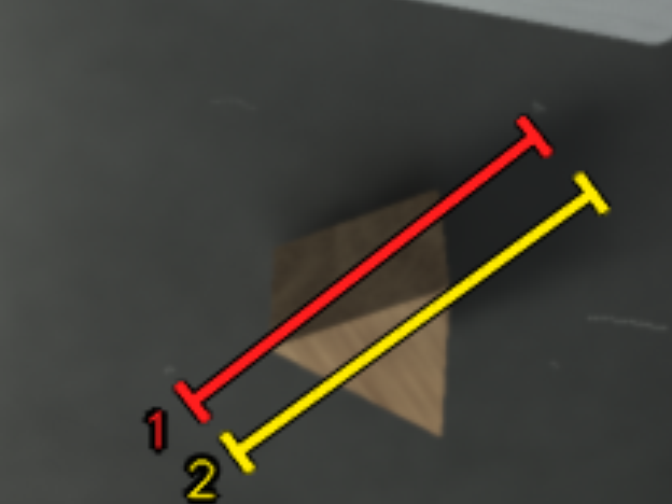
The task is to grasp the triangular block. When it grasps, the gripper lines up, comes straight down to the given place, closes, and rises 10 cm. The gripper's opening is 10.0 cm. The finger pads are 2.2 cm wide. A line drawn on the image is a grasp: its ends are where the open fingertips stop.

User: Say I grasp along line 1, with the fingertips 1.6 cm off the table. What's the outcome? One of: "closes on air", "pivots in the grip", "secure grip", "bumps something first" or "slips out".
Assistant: secure grip
